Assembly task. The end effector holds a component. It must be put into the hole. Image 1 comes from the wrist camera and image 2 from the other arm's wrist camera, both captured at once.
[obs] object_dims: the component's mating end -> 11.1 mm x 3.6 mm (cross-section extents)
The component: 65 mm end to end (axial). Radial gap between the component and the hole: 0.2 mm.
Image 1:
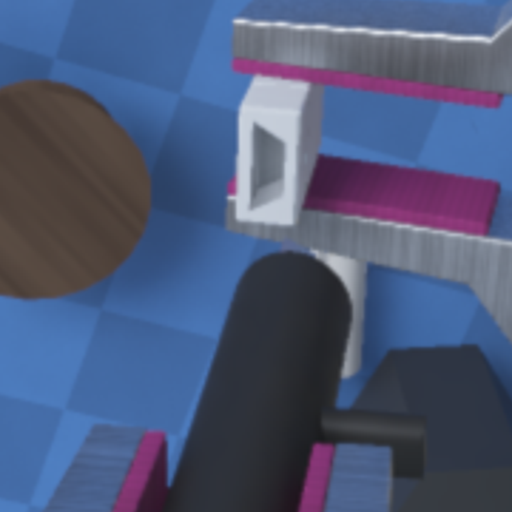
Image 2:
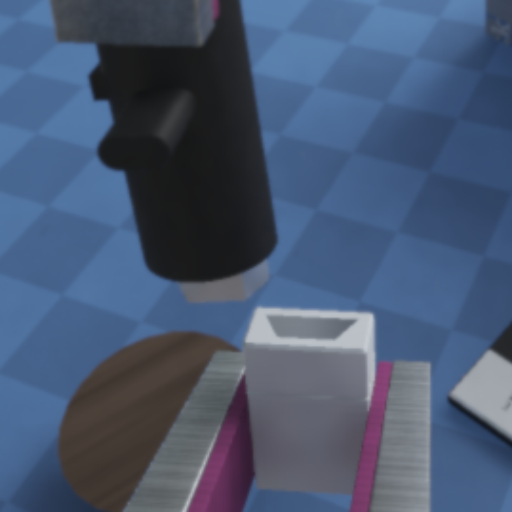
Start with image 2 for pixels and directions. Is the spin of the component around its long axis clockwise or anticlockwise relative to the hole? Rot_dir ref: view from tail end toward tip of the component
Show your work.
Across its tip, its midline runs from (177, 294) to (263, 290)
Matched to the hole, that would run from (177, 292) to (262, 291)
So it's rolled about 3° anticlockwise
=> Anticlockwise
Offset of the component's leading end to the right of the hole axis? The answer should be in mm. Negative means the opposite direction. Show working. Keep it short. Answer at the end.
Tip at (220, 292), hole at (308, 327)
Gap along the axis ≈ 9.2 mm
Pushed straight in, it lands at (226, 355)
Its miss has a component of 84.2 px to the left
Scale that way ≈ 8.39 px/mm
Offset = 84.2 / 8.39 = 10.0 mm
=> -10.0
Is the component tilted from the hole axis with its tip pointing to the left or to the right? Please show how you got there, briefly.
Tip at (220, 292)
20 mm back along its center line: (190, 137)
If it were straight, that would be at (203, 138)
The difference has a component of 13.1 px to the left
At about 9.62 px/mm, that's 13.1 / 9.62 = 1.4 mm
Its tail end leans asin(1.4 / 20) = 4° that way, so its tip points to the right
=> Right
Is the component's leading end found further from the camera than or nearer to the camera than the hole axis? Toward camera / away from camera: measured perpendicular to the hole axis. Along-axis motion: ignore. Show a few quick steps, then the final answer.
Image 2: tip at (220, 292), hole at (308, 327)
Image 1: tip at (301, 277), hole at (267, 168)
Let g be the gap along the axis, d the offset away from image 2's camera, and s the offset to the right in image 2
s ≈ -10.0 mm
In image 2 it looks 4.8 mm out along the axis: 0.78 g + 0.63 d + 0.03 s = 4.8
In image 1 it looks 8.0 mm across the axis (right is positive): -0.84 d - 0.54 s = 8.0
Solving: g = 9.0 mm, d = -3.1 mm
=> Nearer
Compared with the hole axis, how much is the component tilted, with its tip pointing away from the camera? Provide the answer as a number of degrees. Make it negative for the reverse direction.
-1
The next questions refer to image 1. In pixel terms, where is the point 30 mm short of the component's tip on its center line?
(255, 455)
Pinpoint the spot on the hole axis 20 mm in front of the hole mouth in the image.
(237, 249)
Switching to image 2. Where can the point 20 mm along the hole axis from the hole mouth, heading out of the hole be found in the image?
(300, 187)
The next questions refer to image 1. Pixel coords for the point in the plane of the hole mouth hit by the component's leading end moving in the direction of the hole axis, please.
(311, 239)
